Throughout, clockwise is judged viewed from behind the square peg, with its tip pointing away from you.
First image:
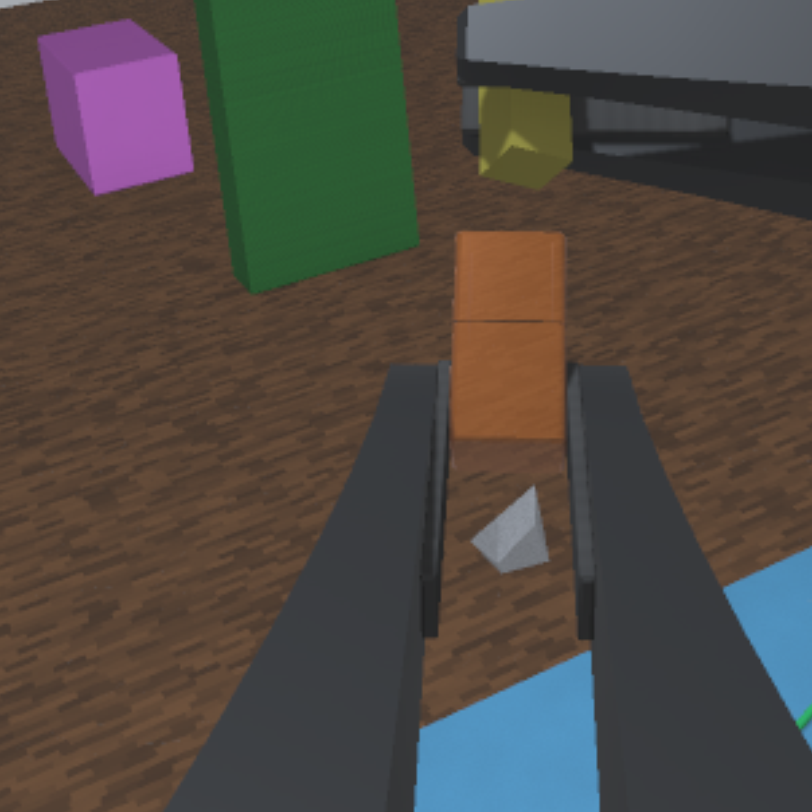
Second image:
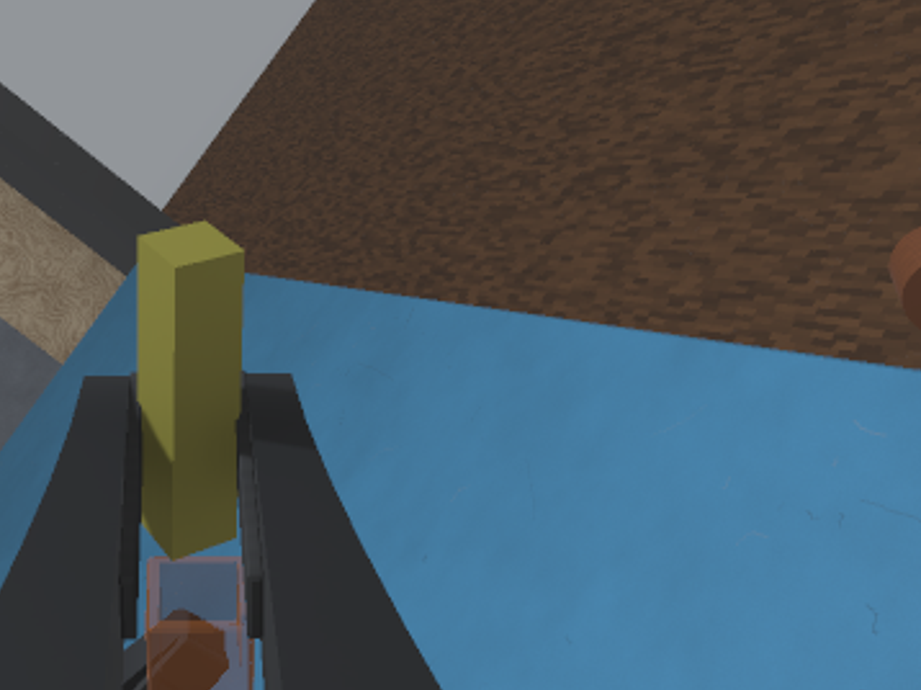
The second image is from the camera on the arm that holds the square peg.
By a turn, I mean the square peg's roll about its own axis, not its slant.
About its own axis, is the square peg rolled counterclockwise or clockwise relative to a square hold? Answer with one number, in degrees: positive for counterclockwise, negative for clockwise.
29
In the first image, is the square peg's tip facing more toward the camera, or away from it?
toward
